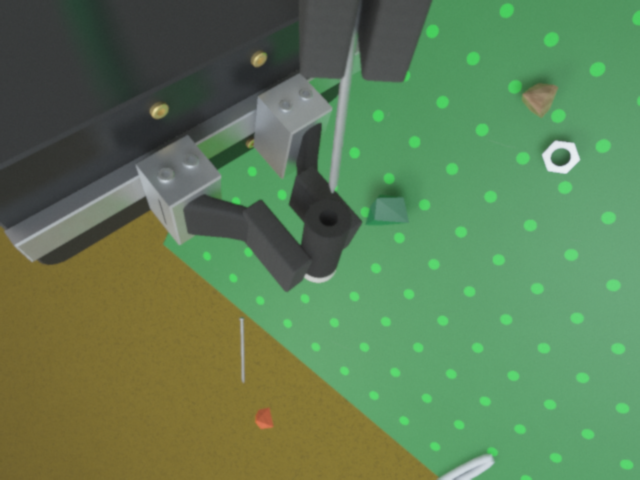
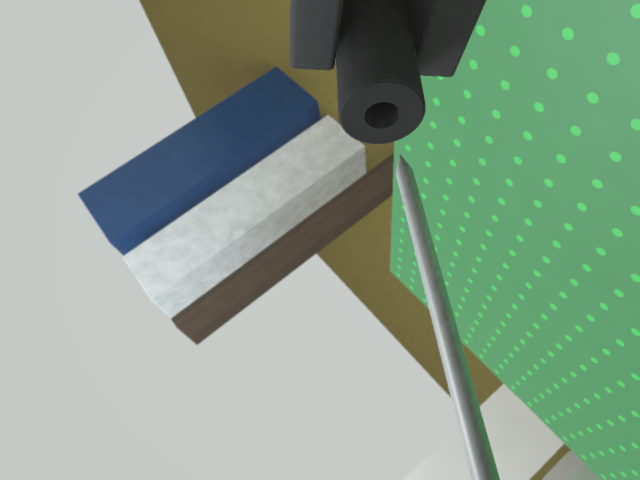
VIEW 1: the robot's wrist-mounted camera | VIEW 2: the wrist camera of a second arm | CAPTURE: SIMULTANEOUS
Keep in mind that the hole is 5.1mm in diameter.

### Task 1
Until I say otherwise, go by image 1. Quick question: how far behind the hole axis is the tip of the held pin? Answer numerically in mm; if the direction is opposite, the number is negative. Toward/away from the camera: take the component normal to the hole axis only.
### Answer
+2.1
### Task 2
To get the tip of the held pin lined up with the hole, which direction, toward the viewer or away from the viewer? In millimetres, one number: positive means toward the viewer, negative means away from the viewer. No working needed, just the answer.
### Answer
+2.1
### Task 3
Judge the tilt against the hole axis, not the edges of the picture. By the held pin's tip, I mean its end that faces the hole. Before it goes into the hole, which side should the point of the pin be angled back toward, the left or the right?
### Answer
It should be angled back toward the left.
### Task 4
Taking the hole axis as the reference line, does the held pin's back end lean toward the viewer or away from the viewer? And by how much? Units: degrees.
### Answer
away, 6.6°
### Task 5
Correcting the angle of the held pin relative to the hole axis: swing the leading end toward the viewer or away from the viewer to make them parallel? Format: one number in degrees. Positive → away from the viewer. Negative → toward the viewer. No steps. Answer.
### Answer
+6.6
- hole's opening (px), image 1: [328, 218]
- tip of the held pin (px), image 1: [332, 192]
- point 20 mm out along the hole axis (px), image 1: [339, 174]
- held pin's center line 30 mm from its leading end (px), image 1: [344, 95]
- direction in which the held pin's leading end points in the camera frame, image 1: [-0.06, 0.56, 0.82]
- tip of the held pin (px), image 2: [400, 155]
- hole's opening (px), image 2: [382, 115]
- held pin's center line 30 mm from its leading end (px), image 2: [456, 370]
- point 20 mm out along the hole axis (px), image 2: [395, 231]
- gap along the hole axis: 9.1 mm
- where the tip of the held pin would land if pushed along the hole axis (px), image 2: [393, 106]
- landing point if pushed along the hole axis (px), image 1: [328, 211]
